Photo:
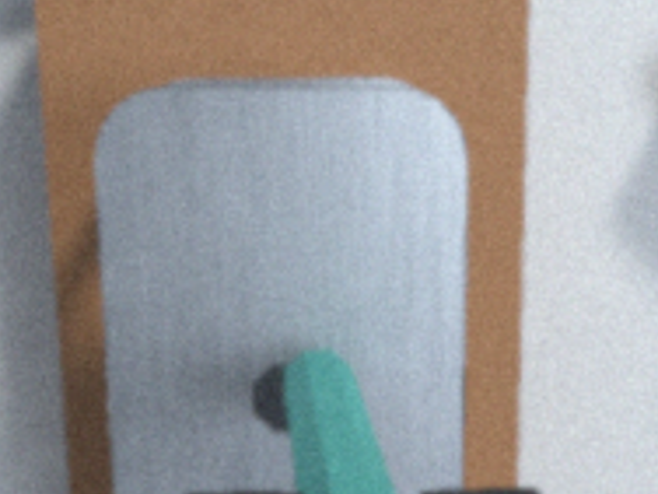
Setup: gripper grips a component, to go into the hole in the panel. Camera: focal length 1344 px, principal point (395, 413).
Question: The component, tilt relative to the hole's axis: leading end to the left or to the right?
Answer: left
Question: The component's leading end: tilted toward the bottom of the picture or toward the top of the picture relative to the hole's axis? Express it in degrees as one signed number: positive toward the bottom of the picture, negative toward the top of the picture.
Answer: 1
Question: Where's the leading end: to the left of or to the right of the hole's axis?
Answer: right
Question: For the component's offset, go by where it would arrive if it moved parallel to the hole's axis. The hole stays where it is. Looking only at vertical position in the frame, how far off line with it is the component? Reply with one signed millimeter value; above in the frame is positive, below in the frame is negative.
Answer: +2.8 mm
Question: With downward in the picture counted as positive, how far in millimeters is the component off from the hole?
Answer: -2.8 mm
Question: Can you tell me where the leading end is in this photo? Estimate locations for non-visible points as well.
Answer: (318, 382)
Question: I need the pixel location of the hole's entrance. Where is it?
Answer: (286, 399)
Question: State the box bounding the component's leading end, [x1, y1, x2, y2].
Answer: [284, 348, 352, 415]
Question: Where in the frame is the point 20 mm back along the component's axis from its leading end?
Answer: (326, 417)
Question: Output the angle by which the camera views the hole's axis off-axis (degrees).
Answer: 15°
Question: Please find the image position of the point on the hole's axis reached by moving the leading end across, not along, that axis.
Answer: (286, 402)
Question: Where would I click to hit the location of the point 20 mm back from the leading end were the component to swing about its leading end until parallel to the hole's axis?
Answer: (319, 421)
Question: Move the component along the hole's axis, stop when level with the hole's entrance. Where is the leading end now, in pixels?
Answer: (318, 379)
